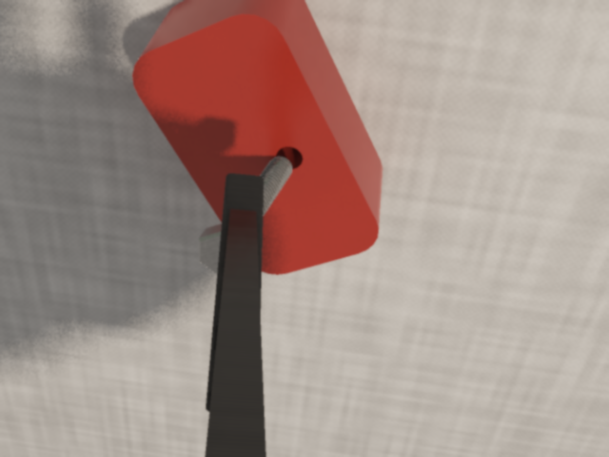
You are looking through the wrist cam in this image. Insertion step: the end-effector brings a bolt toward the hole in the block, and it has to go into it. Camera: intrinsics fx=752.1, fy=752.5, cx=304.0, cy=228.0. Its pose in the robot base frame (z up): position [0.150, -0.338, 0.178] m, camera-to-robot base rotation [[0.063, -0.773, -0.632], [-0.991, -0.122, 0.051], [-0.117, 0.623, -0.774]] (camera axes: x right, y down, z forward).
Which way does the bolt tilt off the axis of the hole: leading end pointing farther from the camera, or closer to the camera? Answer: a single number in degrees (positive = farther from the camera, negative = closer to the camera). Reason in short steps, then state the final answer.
Leading end at x=281, y=166
10 mm back along its center line: x=268, y=185
If it were straight, that would be at x=275, y=191
The difference has a component of 3.8 px closer to the camera
At about 3.46 px/mm, that's 3.8 / 3.46 = 1.1 mm
Its rear end leans asin(1.1 / 10) = 6° that way, so its leading end points farther from the camera
So: 6
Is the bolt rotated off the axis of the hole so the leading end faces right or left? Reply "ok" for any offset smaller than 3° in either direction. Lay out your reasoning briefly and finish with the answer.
Leading end at x=281, y=166
10 mm back along its center line: x=268, y=185
If it were straight, that would be at x=275, y=191
The difference has a component of 7.6 px left
At about 4.33 px/mm, that's 7.6 / 4.33 = 1.8 mm
Its rear end leans asin(1.8 / 10) = 10° that way, so its leading end points right
So: right
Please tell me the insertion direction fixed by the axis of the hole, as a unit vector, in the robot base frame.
[0.00, 0.00, -1.00]
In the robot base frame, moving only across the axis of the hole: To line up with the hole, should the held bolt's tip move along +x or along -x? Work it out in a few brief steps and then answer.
Move right ≈ 1.4 mm, along [-0.15, -0.99, 0.00]
Move farther from the camera ≈ -2.6 mm, along [-0.99, 0.15, 0.00]
x: 1.4 × -0.15 + -2.6 × -0.99 = 2.4 mm
So: +x
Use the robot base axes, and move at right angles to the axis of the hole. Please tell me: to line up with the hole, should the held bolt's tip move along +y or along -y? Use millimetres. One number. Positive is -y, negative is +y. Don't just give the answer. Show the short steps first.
Move right ≈ 1.4 mm, along [-0.15, -0.99, 0.00]
Move farther from the camera ≈ -2.6 mm, along [-0.99, 0.15, 0.00]
y: 1.4 × -0.99 + -2.6 × 0.15 = -1.8 mm
So: 1.8
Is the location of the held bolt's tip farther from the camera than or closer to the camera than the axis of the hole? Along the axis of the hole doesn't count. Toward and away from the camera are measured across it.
farther
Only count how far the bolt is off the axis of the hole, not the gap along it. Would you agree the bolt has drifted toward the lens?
No
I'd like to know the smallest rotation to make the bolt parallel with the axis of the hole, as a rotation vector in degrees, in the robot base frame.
[9, -8, 0]
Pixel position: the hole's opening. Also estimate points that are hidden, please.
x=289, y=158
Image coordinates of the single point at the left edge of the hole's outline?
x=276, y=154
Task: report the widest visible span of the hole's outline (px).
27 px
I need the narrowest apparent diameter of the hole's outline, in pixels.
22 px
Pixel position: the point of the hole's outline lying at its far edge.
x=286, y=168
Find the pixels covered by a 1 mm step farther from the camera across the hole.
3.4
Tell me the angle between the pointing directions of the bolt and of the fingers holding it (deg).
19°
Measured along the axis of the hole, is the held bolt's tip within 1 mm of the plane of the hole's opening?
yes
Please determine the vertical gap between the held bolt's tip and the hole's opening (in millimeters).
0.7 mm
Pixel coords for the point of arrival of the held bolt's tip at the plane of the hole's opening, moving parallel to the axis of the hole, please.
x=281, y=165
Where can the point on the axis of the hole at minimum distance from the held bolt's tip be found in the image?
x=288, y=159
